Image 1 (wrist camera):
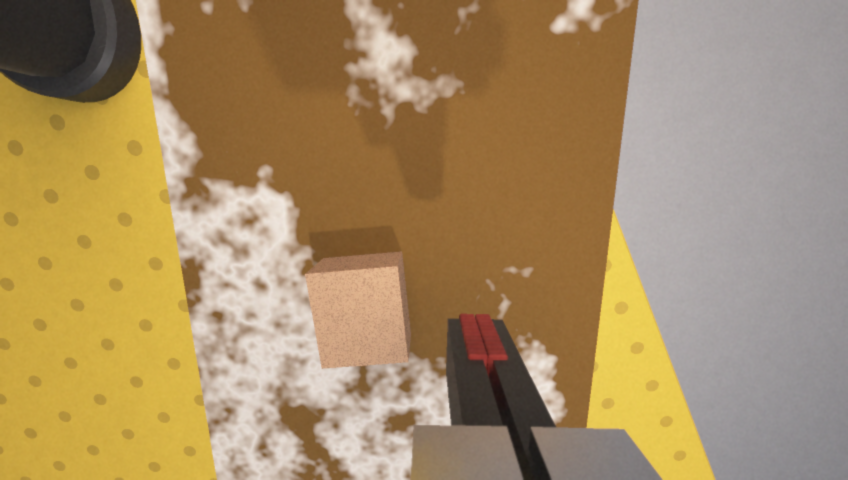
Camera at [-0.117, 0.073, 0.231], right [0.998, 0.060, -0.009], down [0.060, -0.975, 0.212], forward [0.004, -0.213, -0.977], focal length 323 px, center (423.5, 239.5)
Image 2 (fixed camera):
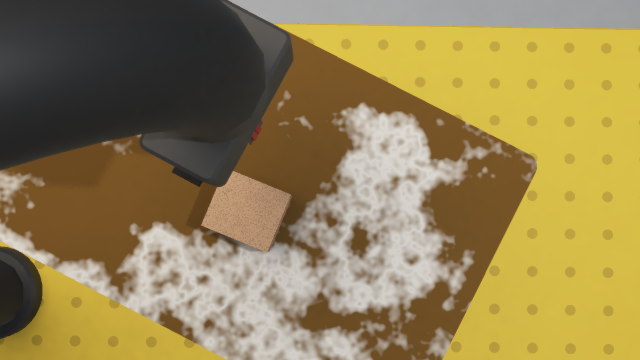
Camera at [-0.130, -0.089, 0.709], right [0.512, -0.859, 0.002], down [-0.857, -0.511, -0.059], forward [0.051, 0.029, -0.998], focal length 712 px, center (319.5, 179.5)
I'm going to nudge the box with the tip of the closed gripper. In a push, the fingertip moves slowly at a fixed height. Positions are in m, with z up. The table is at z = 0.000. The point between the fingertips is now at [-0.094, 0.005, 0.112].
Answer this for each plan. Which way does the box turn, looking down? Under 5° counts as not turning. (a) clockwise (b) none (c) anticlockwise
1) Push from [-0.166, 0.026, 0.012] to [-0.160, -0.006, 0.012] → b
